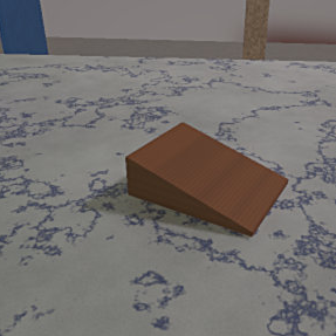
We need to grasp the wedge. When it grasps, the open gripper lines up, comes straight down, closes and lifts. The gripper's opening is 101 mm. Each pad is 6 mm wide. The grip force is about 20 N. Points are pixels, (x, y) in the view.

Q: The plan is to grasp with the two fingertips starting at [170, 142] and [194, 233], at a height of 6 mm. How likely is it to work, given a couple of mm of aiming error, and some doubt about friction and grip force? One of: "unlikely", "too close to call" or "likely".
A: unlikely
